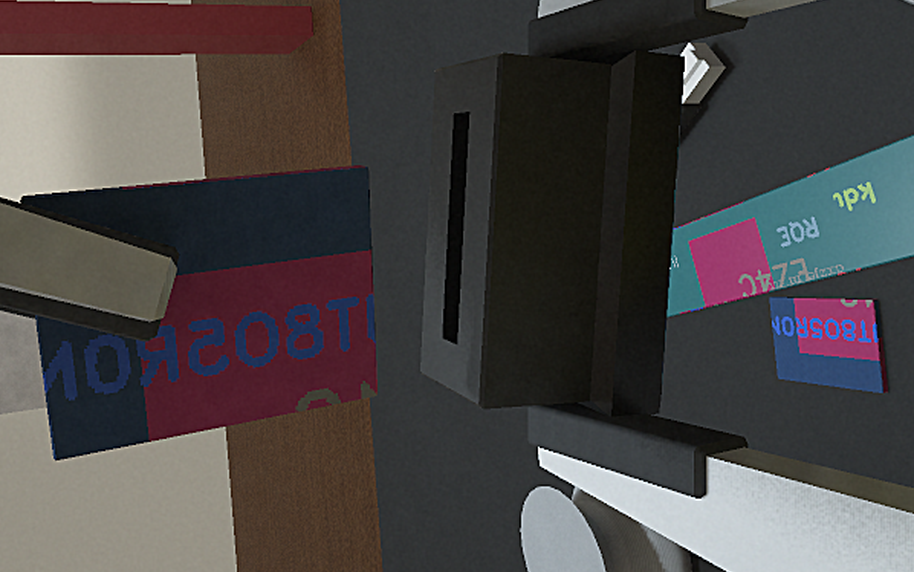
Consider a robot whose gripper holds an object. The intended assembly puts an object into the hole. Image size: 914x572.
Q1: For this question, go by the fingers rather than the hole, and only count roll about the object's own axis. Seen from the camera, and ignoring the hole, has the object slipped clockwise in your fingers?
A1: Yes
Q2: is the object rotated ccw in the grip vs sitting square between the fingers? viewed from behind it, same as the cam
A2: no
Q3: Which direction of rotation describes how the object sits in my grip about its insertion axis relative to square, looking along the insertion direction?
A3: Clockwise
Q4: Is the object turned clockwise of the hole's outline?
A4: Yes.
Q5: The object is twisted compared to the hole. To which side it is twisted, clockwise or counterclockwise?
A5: Clockwise
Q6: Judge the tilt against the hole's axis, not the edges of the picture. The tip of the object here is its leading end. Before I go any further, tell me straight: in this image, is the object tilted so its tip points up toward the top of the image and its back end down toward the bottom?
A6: Yes
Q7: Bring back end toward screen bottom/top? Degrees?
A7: Toward screen top, 7°
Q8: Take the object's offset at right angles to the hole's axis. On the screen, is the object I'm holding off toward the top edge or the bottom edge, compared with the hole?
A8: bottom
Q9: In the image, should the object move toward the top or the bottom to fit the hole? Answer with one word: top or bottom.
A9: top
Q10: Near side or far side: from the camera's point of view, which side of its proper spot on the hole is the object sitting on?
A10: Near side
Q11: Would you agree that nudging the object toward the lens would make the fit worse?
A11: Yes
